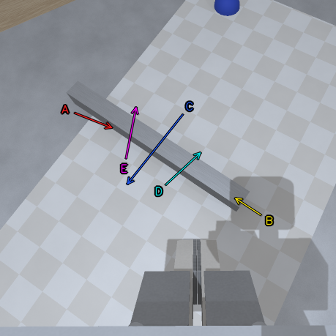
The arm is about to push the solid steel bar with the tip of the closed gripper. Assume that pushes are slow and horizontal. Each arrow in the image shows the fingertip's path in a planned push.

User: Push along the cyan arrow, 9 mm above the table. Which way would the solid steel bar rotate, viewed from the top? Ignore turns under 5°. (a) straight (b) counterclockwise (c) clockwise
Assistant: b
